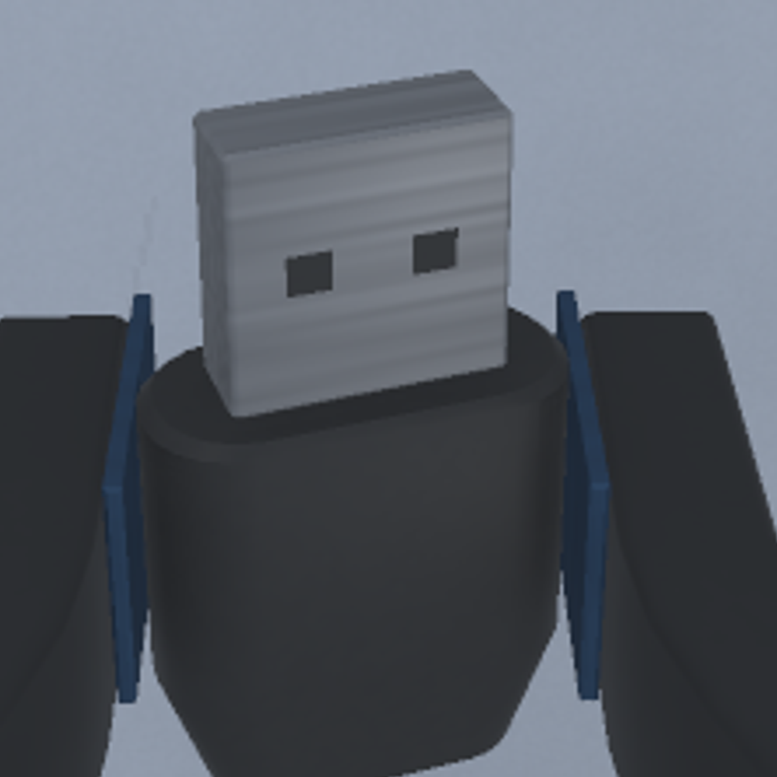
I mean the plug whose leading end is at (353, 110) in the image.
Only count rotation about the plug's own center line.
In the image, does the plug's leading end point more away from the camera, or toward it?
toward
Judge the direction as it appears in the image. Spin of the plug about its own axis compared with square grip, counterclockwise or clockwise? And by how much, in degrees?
19° counterclockwise
